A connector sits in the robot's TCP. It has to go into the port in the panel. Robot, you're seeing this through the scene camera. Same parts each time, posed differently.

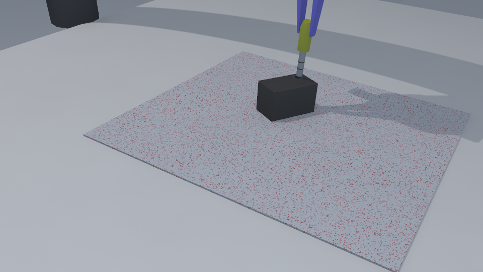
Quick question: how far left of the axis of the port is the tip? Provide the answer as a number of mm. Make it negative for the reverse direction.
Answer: -1.3
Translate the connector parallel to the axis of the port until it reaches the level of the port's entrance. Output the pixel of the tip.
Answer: (298,77)
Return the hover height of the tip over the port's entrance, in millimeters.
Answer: 2.0 mm

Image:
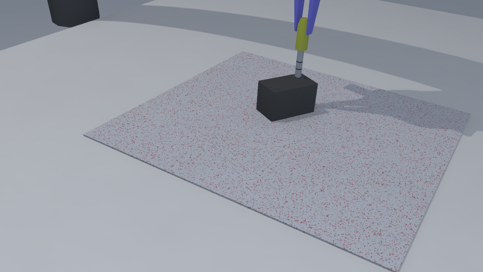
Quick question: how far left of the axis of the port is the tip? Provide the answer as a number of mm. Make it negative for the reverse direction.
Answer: 0.0
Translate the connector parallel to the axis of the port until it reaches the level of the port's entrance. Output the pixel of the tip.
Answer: (297,77)
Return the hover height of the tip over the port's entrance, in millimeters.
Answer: 0.2 mm

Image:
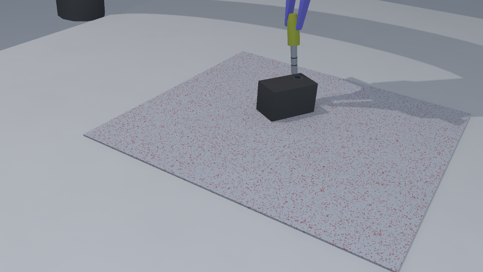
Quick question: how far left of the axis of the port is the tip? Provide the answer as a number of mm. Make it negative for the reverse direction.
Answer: 3.7
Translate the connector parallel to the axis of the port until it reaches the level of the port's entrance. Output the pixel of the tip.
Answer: (294,75)
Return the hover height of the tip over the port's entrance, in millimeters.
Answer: 2.3 mm

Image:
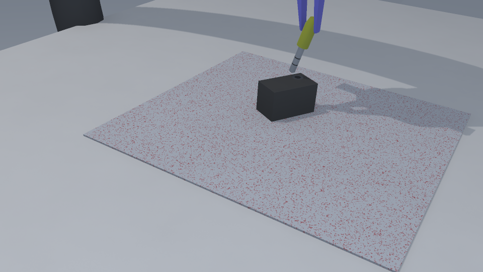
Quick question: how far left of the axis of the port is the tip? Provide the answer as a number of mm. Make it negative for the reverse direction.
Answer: 6.5
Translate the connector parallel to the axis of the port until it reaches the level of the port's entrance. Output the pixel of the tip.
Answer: (291,76)
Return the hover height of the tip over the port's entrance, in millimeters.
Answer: 5.1 mm
